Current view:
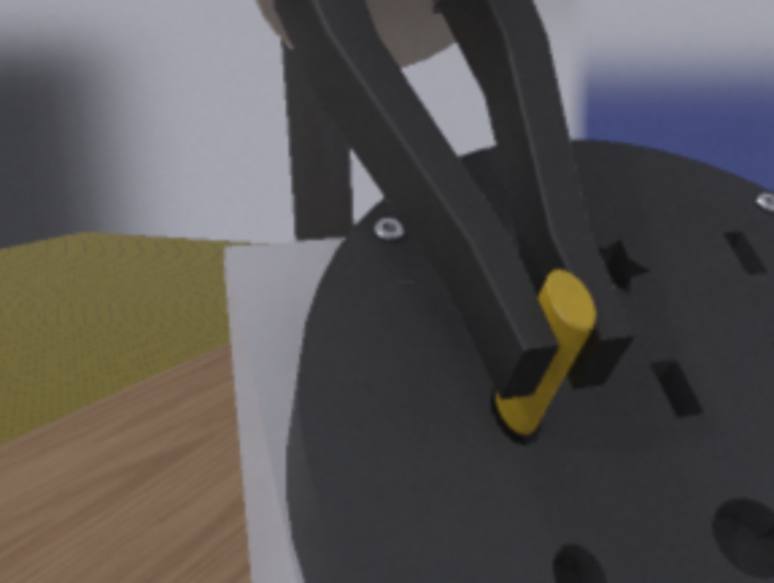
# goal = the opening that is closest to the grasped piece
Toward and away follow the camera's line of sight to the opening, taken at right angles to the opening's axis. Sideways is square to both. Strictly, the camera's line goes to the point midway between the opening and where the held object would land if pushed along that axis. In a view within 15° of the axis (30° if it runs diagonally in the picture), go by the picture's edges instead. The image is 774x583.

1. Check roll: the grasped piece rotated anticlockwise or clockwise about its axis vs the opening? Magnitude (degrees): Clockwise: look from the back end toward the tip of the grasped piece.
0°
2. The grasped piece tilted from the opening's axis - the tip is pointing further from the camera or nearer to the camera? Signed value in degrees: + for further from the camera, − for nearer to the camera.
0
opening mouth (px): (515, 413)
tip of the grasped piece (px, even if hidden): (516, 406)
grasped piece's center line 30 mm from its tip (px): (560, 320)
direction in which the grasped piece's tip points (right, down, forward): [-0.22, 0.59, 0.78]
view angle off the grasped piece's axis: 37°
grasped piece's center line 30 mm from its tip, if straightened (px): (560, 320)
